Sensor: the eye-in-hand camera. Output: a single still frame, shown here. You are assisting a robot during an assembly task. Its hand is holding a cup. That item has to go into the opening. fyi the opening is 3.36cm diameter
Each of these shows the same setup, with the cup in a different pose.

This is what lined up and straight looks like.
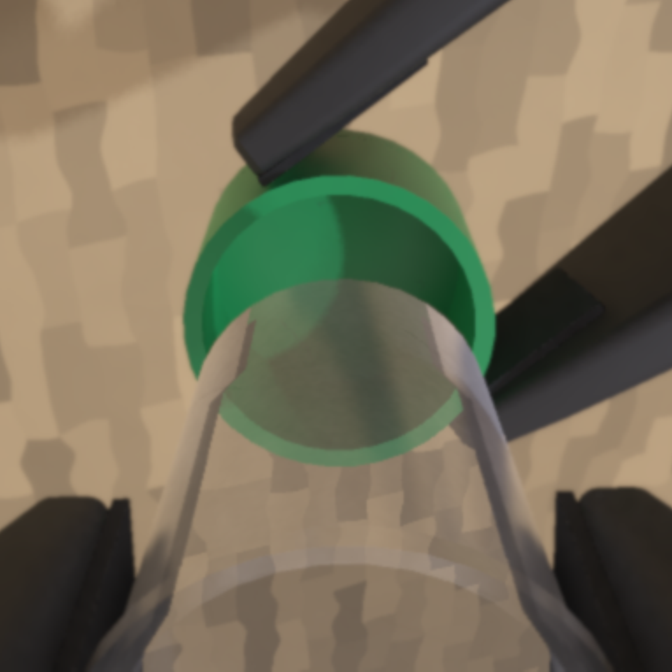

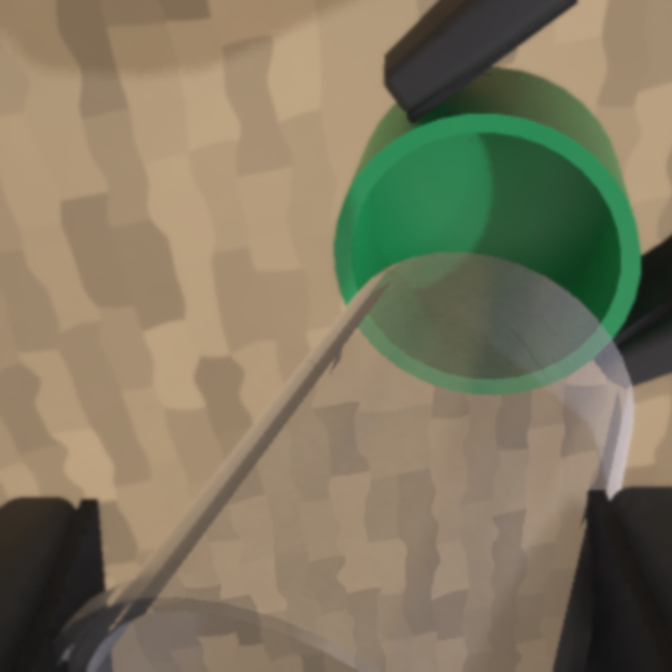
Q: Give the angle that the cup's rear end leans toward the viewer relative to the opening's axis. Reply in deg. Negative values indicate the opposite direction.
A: -6

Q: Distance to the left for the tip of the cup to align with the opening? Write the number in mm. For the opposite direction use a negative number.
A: 0.1

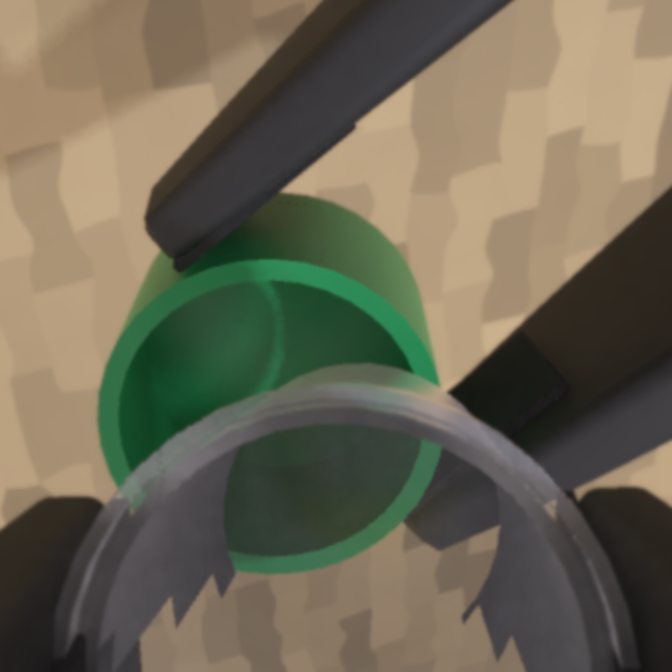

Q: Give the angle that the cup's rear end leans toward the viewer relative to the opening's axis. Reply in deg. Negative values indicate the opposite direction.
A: 21

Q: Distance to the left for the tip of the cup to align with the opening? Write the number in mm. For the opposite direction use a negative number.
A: 9.8

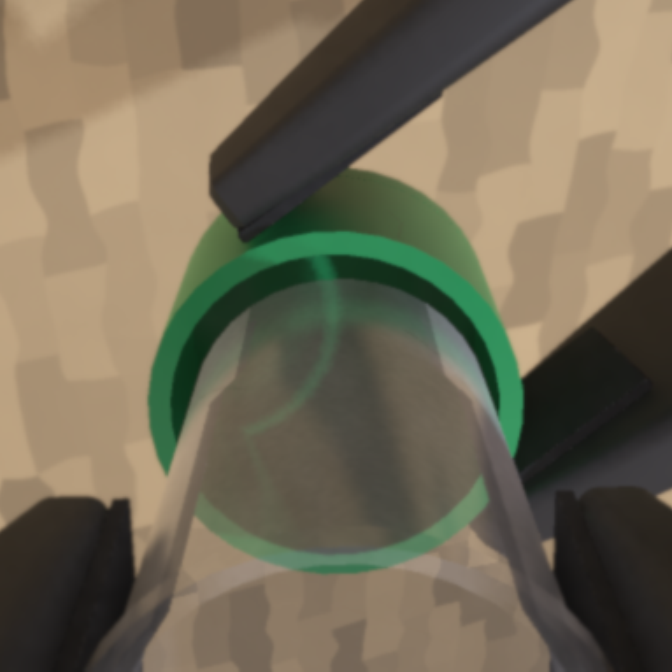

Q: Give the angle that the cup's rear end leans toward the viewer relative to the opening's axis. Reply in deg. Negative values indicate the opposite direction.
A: 0

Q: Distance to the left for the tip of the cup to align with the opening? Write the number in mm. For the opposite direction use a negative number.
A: 0.6

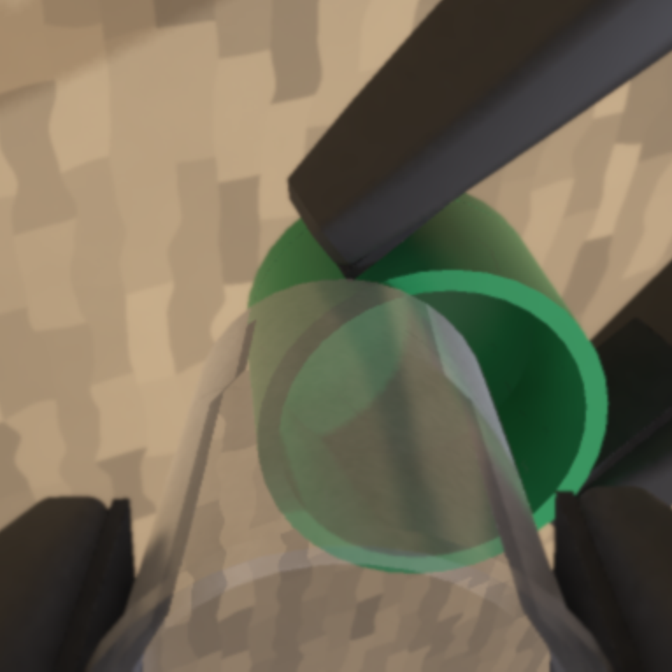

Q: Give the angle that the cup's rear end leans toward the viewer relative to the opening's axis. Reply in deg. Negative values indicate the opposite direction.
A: 8

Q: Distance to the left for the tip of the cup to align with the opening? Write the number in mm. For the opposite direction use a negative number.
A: -9.1

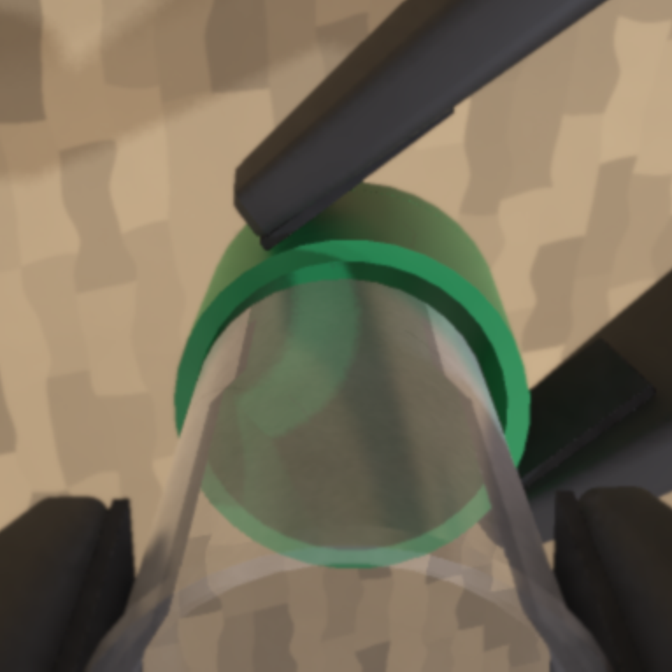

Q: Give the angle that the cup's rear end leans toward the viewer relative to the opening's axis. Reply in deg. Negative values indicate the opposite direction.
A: -1

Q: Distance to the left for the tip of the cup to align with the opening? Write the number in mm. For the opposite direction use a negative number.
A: -1.0

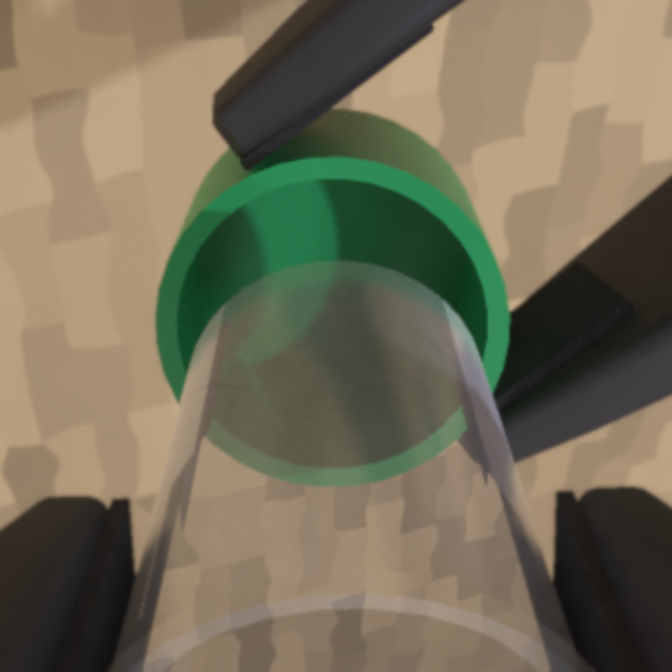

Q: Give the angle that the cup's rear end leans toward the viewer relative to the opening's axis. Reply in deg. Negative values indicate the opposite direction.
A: -5

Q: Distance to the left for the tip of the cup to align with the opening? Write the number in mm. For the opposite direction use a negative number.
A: 0.3

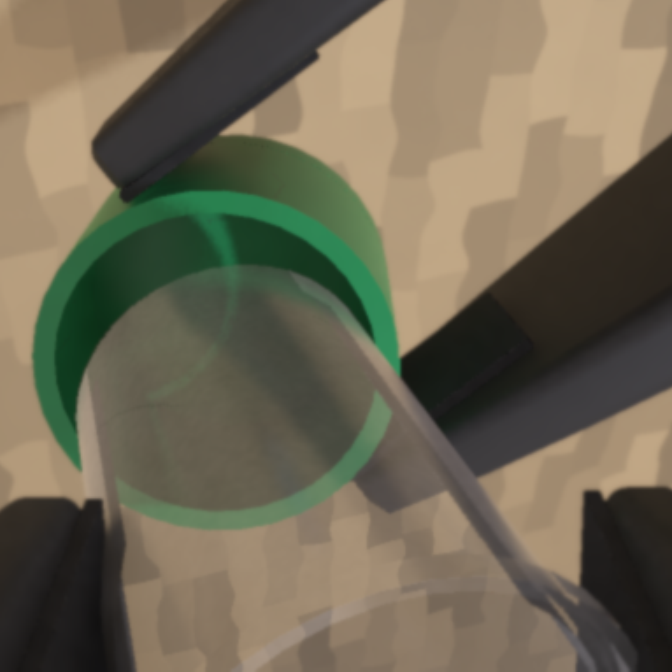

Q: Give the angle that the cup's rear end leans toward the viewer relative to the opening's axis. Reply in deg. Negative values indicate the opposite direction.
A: -1

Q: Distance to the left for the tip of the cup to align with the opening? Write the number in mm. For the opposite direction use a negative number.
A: 2.1
